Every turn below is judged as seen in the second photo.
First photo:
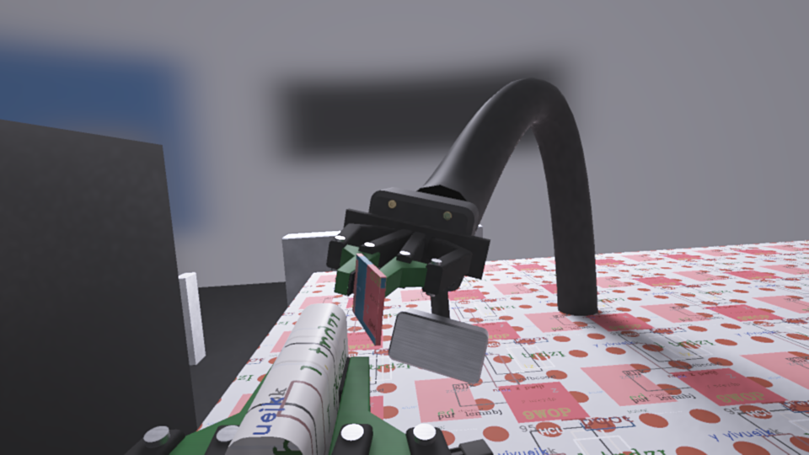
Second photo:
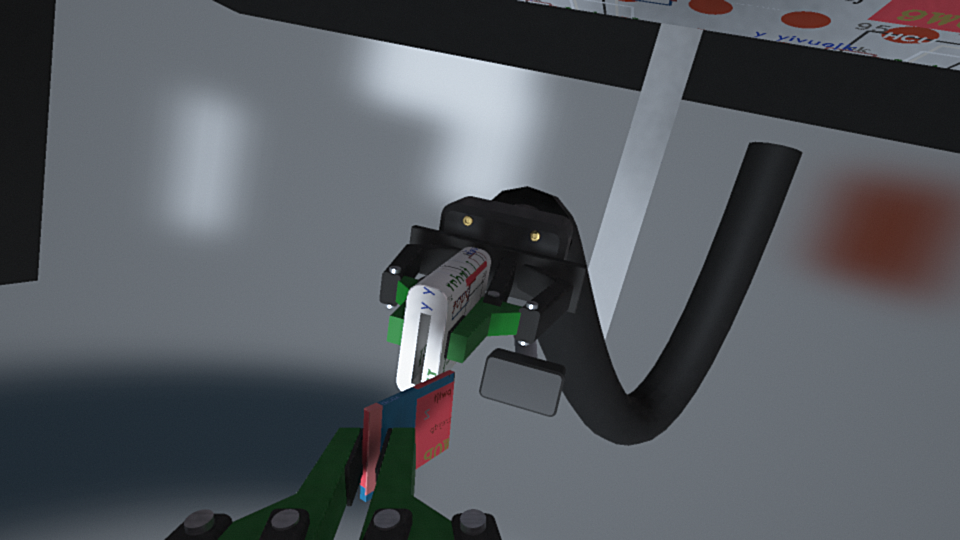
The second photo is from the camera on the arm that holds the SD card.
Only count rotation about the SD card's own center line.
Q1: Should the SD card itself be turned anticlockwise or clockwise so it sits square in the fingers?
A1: anticlockwise
